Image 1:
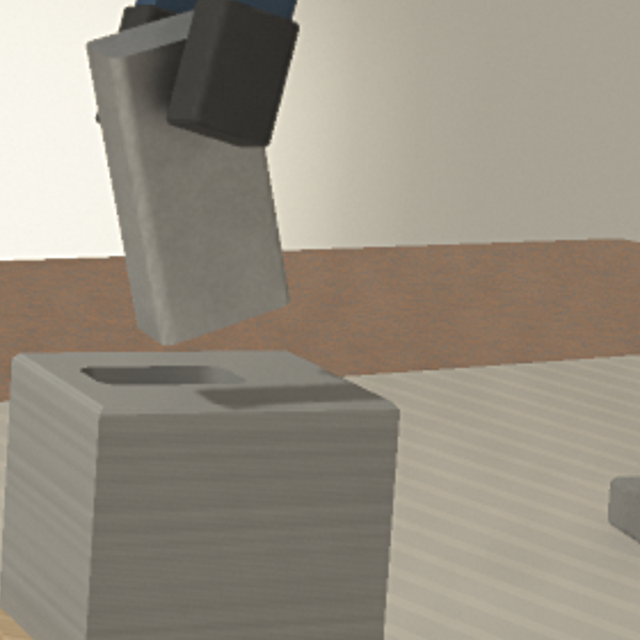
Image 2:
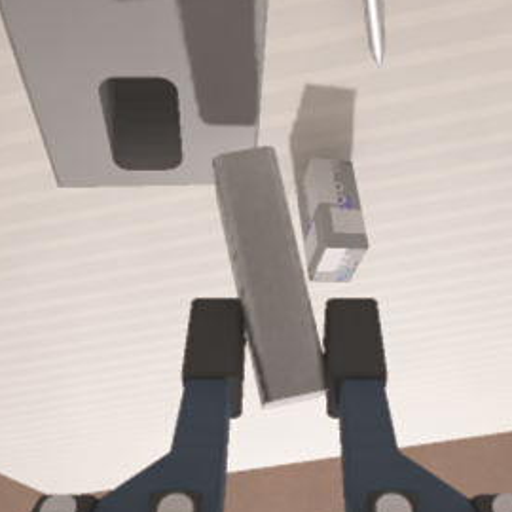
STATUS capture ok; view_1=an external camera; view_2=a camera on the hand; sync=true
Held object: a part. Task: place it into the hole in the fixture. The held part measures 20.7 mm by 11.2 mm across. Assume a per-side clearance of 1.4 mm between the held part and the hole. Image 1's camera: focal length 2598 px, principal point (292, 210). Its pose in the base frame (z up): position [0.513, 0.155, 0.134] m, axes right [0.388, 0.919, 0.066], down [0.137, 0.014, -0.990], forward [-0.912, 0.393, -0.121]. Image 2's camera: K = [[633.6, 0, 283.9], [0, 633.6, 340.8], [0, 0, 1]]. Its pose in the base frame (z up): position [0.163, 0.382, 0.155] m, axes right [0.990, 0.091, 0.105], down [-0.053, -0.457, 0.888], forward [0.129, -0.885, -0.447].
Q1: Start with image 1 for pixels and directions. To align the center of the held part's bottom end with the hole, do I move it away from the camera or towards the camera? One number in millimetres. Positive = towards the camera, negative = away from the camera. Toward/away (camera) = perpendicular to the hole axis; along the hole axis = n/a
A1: -16.9

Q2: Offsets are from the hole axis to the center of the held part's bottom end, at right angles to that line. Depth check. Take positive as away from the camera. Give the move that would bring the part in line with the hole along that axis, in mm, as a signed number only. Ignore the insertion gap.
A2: +16.9

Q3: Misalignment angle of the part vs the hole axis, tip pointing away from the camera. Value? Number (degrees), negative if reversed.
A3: 14

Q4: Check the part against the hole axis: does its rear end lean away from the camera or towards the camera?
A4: towards

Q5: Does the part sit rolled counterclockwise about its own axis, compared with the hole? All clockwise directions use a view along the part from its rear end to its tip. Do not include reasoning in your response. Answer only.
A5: yes

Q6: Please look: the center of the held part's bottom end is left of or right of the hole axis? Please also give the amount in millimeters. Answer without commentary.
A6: right, 6.9 mm

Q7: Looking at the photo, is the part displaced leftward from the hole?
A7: No

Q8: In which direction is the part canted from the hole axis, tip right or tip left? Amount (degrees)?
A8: right, 13°

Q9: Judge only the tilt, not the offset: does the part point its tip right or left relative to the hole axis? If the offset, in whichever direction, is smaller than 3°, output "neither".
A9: right
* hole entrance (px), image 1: (163, 375)
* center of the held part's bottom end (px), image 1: (214, 313)
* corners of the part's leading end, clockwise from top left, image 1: (133, 324), (260, 280), (295, 302), (165, 347)
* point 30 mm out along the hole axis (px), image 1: (175, 176)
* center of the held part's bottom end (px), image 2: (243, 175)
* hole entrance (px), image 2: (143, 127)
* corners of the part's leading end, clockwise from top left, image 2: (211, 155), (276, 144), (270, 192), (216, 202)
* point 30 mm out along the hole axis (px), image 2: (144, 257)
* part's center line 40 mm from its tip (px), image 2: (290, 385)
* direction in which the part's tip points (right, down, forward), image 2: [-0.22, -0.96, 0.15]
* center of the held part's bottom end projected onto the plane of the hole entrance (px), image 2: (238, 125)
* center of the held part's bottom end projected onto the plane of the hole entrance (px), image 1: (208, 400)
